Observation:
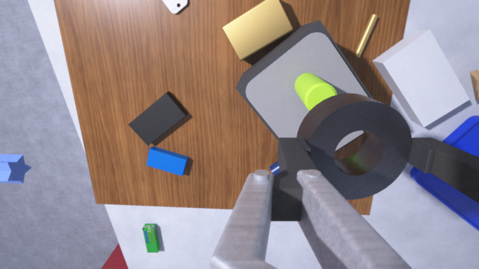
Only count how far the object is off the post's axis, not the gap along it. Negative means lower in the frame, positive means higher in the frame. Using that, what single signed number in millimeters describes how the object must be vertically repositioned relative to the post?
+13.8 mm
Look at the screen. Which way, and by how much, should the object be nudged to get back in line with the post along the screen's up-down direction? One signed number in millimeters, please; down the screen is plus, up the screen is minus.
-13.8 mm
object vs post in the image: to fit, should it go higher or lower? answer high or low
high
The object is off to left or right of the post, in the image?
Right
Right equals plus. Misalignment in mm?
5.4 mm
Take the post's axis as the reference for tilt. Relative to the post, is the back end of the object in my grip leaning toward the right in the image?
Yes
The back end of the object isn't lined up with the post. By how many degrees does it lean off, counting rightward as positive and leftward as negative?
+7°
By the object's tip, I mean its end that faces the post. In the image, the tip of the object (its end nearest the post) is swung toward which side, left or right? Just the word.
left
